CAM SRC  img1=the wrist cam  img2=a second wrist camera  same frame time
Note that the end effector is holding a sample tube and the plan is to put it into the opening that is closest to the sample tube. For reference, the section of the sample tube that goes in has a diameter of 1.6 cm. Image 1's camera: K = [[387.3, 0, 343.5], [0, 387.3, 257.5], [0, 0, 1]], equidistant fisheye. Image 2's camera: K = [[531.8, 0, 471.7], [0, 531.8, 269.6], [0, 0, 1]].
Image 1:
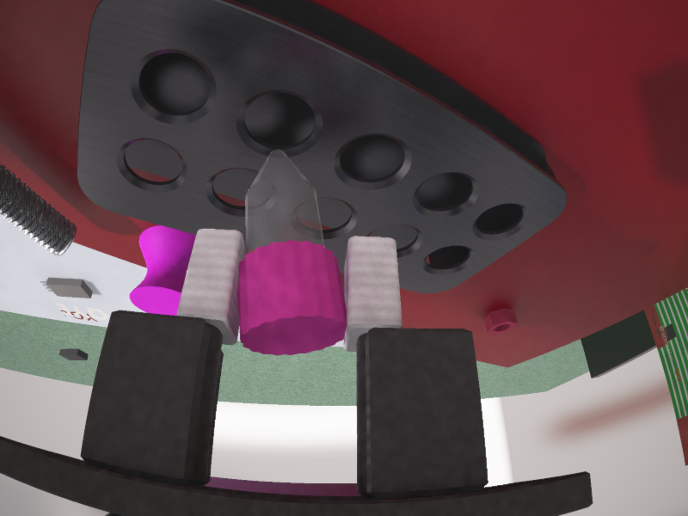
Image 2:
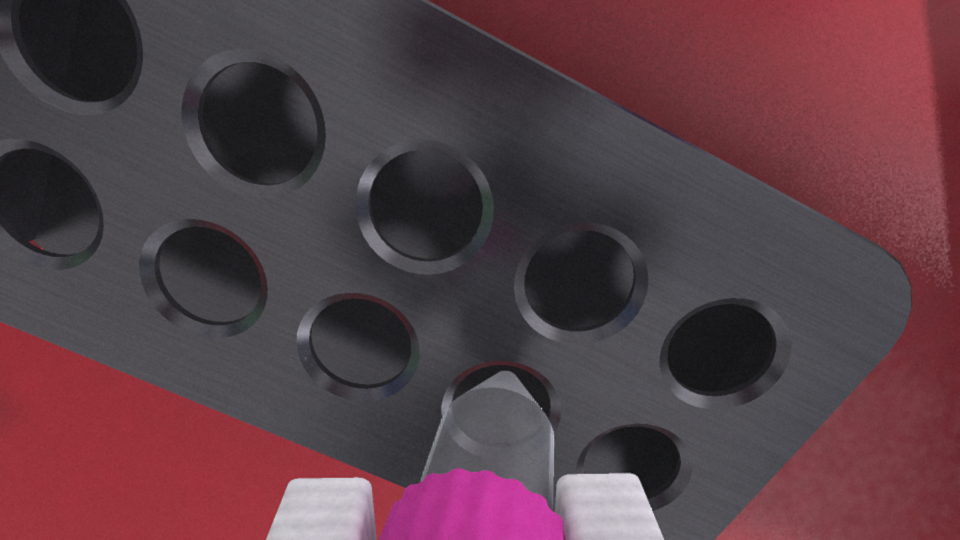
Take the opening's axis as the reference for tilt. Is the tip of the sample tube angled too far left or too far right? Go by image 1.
Too far left

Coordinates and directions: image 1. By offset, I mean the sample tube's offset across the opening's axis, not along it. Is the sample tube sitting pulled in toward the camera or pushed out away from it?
Pushed out away from the camera, 7.7 mm.

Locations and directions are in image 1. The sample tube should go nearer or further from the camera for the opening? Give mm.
Nearer, 7.7 mm.
